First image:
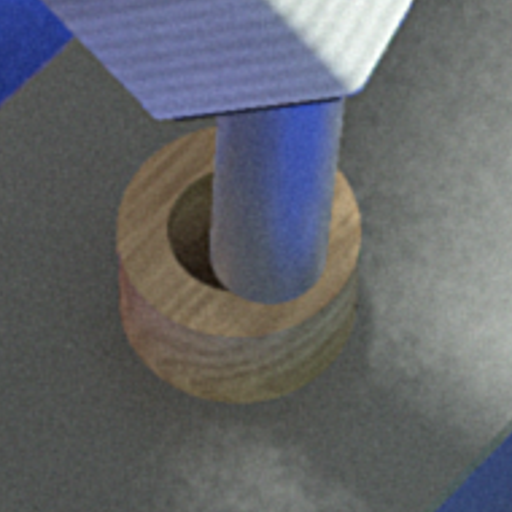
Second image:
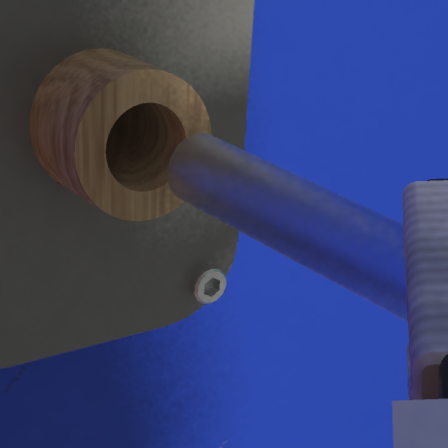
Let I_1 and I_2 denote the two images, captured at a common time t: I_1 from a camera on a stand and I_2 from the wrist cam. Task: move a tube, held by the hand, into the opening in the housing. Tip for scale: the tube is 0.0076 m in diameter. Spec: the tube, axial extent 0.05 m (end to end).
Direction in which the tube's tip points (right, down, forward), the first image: [-0.02, 0.42, 0.91]
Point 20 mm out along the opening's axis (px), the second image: (266, 211)
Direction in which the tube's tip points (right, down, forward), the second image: [-0.75, -0.42, 0.52]
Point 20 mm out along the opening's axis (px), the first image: (240, 68)
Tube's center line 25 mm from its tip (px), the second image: (366, 252)
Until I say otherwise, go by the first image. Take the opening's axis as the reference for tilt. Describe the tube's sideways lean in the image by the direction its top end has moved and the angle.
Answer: Right, 2°
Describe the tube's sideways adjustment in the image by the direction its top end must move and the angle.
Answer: Left, 2°
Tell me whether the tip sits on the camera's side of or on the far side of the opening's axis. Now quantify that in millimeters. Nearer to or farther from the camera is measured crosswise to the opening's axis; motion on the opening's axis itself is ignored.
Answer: Camera's side, 4 mm
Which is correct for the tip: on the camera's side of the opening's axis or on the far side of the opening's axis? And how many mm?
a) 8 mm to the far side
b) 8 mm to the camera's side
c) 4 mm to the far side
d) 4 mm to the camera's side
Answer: d
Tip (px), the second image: (197, 168)
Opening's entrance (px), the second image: (147, 148)
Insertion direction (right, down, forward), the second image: [-0.72, -0.42, 0.55]
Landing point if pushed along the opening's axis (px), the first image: (267, 278)
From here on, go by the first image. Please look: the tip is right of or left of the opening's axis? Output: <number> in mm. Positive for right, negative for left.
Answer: 2
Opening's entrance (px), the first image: (238, 229)
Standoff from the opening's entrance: 4 mm
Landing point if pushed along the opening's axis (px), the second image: (178, 158)
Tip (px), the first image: (268, 251)
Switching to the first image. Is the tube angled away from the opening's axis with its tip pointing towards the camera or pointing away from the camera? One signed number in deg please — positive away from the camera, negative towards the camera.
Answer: 2
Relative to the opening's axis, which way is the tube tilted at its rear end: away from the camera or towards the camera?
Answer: Towards
